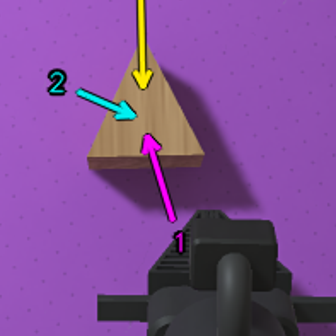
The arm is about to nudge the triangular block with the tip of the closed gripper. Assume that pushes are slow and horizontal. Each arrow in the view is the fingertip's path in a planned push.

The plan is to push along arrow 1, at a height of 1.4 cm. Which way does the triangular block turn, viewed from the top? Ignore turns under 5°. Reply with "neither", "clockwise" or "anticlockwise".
neither
